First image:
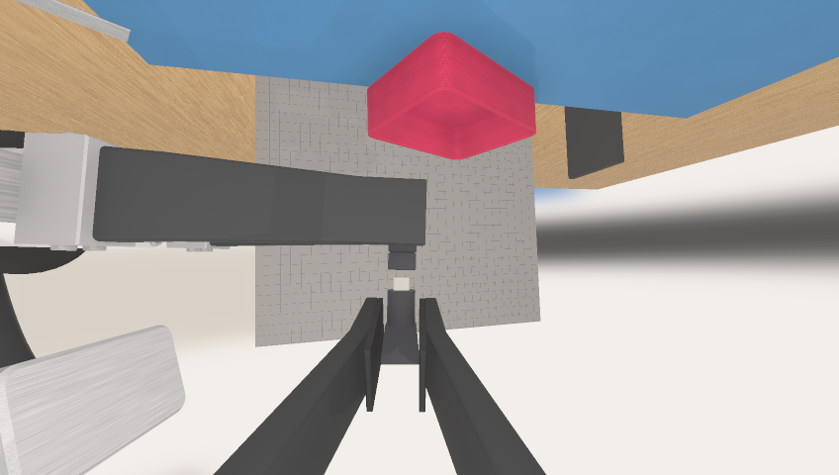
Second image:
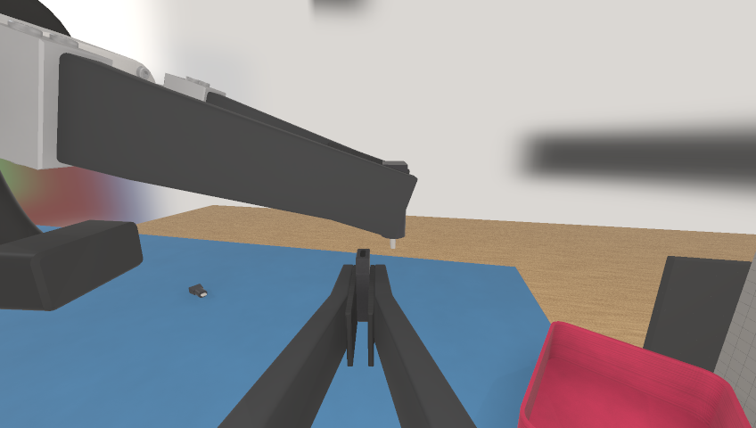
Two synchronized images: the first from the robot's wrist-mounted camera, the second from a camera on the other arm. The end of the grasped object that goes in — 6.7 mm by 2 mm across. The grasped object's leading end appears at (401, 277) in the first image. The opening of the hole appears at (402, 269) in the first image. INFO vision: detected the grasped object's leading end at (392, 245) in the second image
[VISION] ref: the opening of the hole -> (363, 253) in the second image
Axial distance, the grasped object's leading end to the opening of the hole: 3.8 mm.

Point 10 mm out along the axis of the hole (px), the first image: (401, 296)
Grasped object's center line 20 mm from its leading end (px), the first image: (400, 326)
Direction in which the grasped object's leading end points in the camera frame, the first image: [0.01, -1.00, 0.05]
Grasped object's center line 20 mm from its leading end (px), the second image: (393, 198)
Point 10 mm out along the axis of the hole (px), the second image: (362, 230)
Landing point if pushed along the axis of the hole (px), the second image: (392, 254)
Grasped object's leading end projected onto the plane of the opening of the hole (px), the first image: (401, 268)
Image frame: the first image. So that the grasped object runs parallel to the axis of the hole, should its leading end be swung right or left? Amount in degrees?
1 deg right
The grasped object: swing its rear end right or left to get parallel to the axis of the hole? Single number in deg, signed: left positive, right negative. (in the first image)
1
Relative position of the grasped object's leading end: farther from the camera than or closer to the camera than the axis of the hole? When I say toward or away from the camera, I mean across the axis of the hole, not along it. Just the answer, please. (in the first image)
Farther
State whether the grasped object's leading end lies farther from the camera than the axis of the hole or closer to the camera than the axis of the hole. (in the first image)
Farther
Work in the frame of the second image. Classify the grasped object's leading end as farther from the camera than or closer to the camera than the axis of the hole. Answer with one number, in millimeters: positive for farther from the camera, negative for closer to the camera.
-0.7
